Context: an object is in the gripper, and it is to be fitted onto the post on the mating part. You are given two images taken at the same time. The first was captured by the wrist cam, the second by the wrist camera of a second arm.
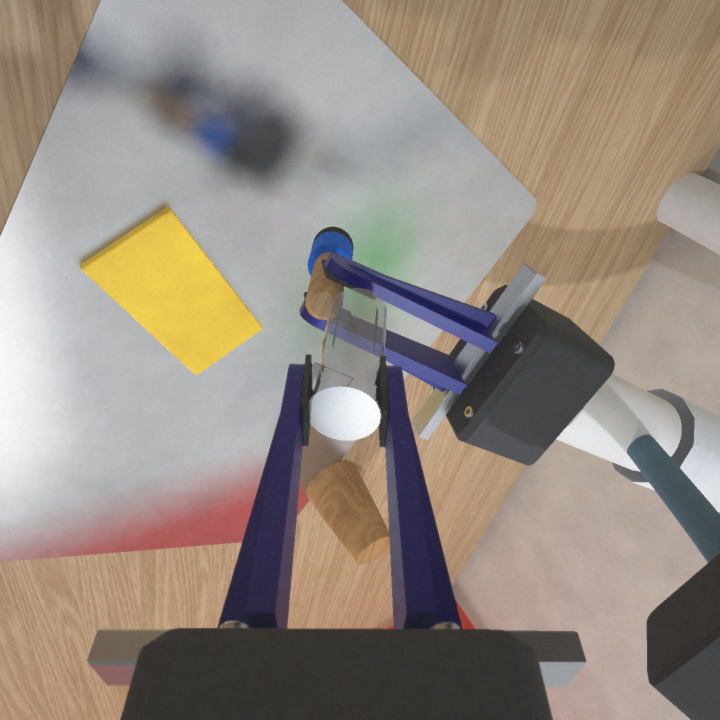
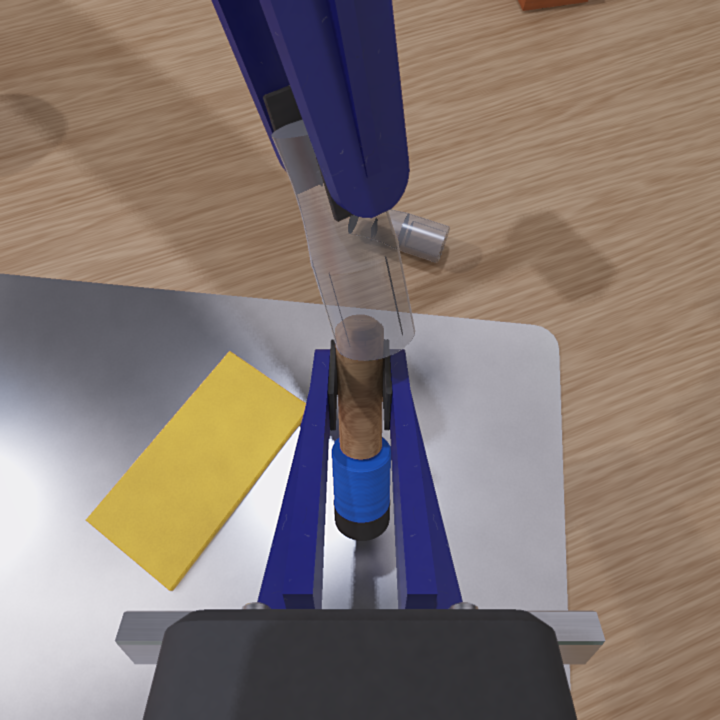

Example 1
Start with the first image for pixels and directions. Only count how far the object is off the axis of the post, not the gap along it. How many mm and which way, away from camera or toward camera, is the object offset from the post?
1.1 mm away from the camera.
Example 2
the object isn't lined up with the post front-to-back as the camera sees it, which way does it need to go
forward, toward the camera
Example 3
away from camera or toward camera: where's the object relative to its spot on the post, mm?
away from camera, 1.1 mm
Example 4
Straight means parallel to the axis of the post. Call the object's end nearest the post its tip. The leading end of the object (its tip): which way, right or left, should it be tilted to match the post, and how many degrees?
Left, 3.7°
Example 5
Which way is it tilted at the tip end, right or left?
right
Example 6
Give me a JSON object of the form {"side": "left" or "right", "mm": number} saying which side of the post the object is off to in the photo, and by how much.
{"side": "right", "mm": 12.5}
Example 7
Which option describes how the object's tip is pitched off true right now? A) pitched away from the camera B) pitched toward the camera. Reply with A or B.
B
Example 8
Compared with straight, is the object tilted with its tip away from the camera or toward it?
It's tilted with its tip toward the camera.
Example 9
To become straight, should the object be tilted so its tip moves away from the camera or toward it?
It should be tilted so its tip moves away from the camera.
